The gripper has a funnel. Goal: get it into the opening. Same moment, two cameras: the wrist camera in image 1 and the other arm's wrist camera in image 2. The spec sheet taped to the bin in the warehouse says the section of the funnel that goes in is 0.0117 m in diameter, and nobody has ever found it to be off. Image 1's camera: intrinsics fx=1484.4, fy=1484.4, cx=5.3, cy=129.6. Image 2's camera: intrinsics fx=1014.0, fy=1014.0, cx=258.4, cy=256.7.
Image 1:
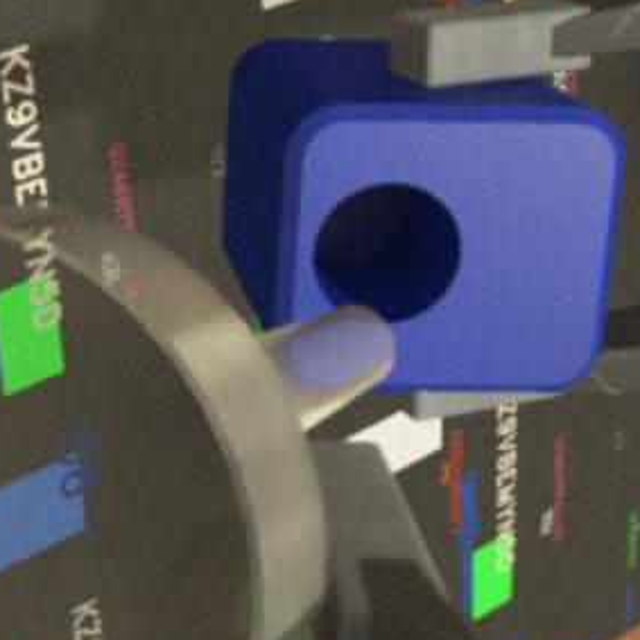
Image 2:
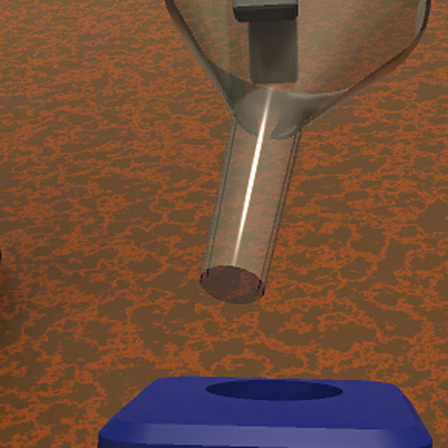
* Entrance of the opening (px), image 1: x=387, y=254
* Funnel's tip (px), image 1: x=355, y=345
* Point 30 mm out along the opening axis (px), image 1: x=465, y=350
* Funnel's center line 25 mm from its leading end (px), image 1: x=257, y=394
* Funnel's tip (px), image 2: x=232, y=285
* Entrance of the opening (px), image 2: x=274, y=389
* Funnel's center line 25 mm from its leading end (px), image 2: x=260, y=154
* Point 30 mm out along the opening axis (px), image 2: x=277, y=165
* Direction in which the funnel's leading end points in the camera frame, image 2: [-0.16, 0.80, -0.58]
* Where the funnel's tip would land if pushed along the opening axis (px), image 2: x=230, y=381
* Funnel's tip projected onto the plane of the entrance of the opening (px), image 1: x=328, y=303

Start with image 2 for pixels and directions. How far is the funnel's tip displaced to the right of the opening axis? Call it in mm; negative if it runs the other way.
-6.0

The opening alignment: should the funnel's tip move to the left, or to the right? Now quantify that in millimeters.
Right, 6.0 mm

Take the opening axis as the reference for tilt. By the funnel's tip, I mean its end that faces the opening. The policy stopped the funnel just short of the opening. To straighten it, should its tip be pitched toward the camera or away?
Its tip should be pitched away from the camera.

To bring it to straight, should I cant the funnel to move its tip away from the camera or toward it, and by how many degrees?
Tip away from the camera, 37°

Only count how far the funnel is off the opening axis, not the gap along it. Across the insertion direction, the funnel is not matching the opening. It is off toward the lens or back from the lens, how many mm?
Back from the lens, 7.1 mm.

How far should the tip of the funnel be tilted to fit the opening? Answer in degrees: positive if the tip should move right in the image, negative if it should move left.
+9°

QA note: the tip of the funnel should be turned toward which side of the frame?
Right
